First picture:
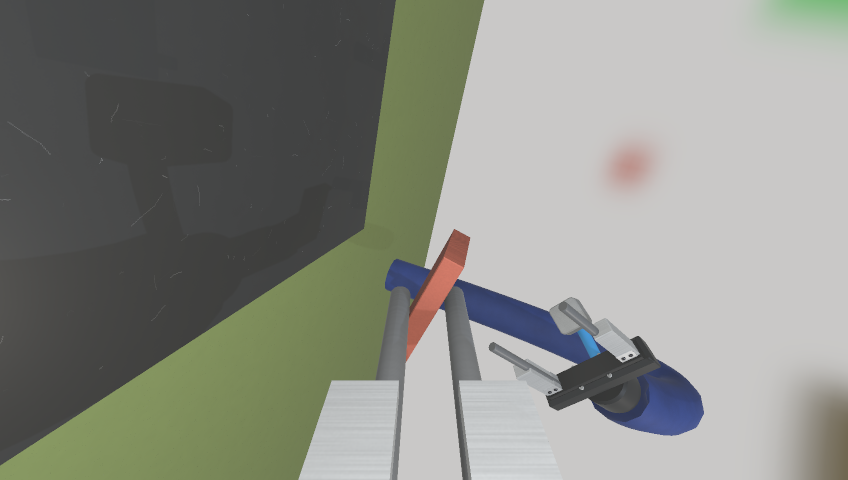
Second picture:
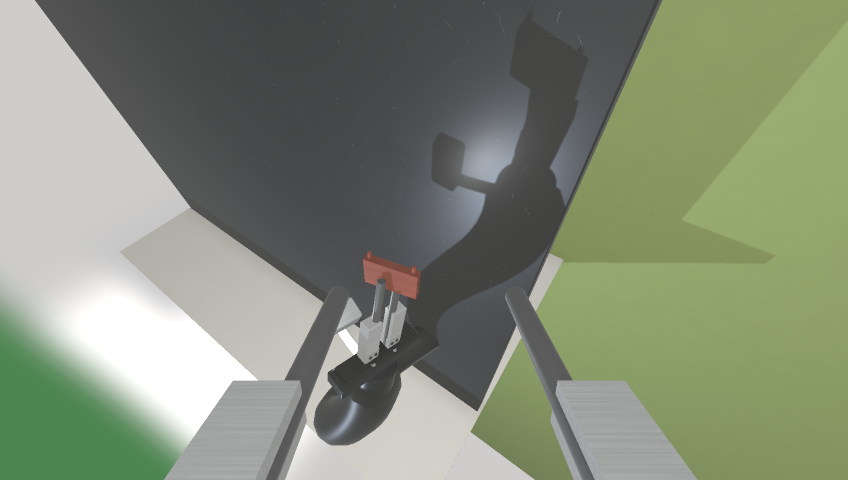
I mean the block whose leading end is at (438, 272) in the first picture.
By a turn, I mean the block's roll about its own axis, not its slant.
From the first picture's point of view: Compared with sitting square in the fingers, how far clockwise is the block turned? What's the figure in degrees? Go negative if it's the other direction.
27
